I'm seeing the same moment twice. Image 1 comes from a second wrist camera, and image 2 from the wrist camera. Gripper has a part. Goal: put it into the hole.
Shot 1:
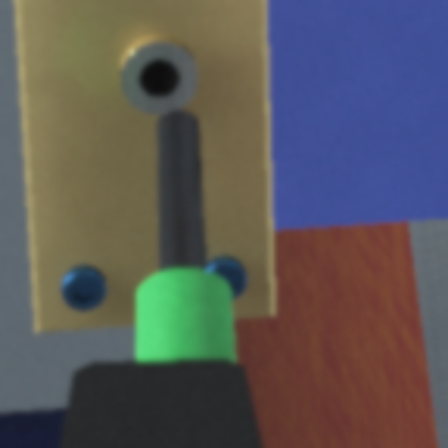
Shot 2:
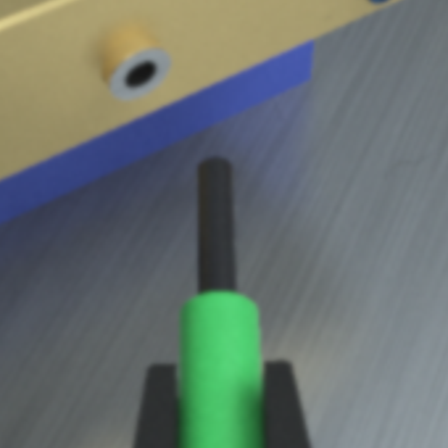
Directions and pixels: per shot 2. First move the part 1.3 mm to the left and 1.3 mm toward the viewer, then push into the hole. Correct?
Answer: Not yet. Swing the part's back end 26 degrees to the right and 13 degrees away from the viewer, pivoting on its tip. Then make that move, and guide it straight in.
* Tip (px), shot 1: (177, 119)
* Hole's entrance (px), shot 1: (159, 78)
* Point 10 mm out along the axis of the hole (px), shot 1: (165, 116)
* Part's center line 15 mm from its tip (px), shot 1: (182, 262)
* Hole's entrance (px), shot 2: (140, 74)
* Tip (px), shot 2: (215, 164)
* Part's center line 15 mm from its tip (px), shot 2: (218, 287)
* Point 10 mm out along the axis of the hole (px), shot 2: (181, 136)
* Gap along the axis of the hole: 14.6 mm
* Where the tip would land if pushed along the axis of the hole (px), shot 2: (153, 73)
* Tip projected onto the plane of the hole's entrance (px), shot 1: (167, 62)
